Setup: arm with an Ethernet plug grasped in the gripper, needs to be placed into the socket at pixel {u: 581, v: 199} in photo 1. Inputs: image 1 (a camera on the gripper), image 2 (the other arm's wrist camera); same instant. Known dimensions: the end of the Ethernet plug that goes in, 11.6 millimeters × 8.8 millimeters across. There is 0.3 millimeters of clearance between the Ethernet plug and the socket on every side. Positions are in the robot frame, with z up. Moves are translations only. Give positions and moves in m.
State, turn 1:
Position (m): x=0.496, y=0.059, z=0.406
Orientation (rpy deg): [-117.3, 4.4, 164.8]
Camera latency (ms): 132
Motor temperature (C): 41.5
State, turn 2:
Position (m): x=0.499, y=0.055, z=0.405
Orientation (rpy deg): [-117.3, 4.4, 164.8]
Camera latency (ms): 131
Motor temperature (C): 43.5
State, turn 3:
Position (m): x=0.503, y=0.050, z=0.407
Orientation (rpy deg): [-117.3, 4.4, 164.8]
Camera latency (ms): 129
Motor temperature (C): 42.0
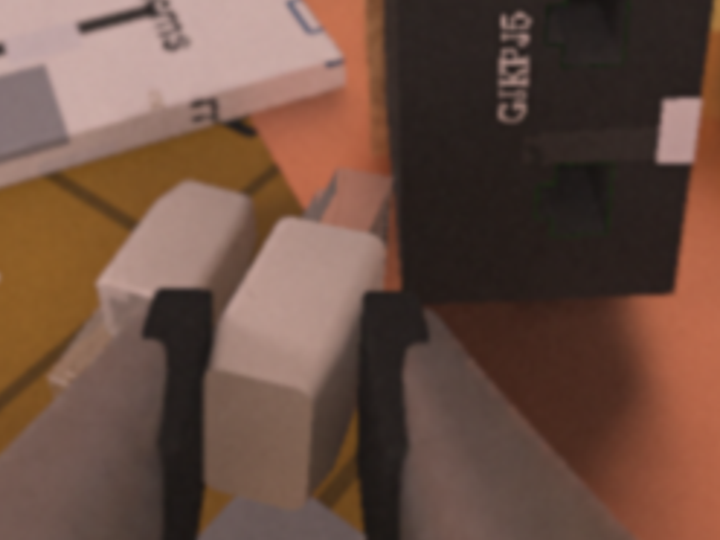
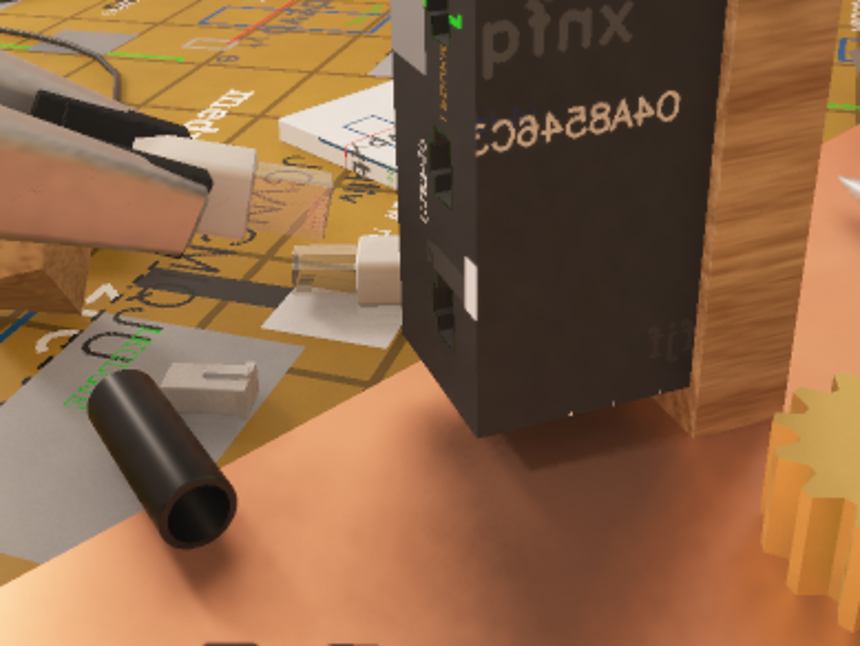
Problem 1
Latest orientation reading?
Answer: [-117.3, 4.4, 164.8]
